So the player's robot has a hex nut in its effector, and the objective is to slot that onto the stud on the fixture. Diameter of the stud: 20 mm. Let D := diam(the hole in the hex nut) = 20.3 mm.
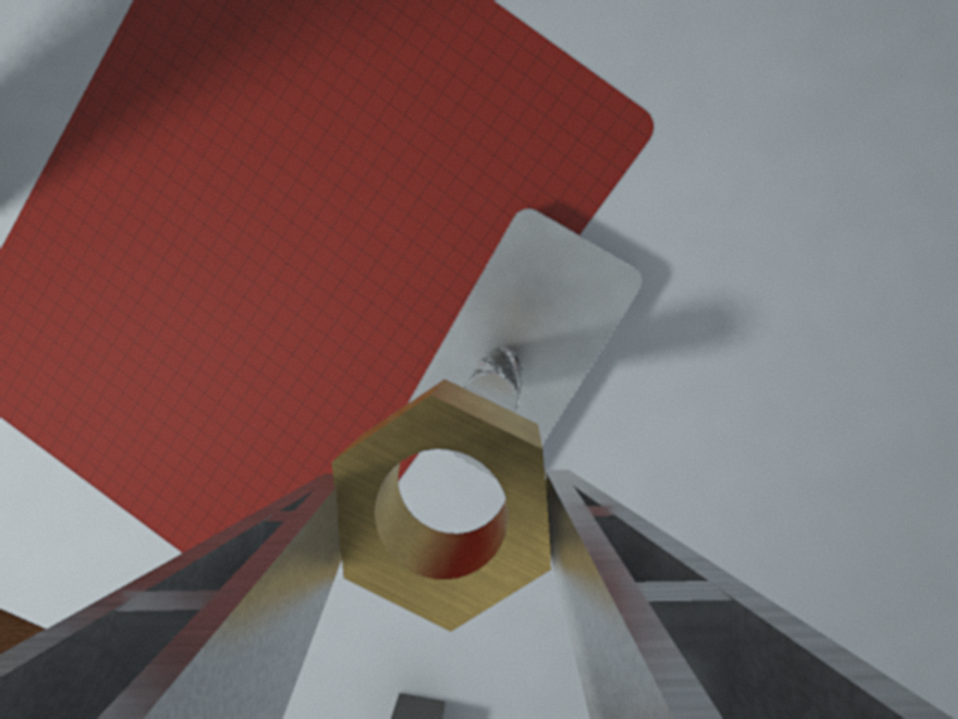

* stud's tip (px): (489, 401)
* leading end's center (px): (453, 478)
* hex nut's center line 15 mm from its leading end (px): (442, 510)
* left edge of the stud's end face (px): (462, 400)
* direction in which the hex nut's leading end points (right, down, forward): [0.06, -0.08, 0.99]
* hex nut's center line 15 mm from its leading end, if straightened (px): (438, 514)
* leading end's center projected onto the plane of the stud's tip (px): (490, 387)
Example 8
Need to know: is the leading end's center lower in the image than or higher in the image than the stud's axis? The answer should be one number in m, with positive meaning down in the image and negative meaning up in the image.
-0.0048
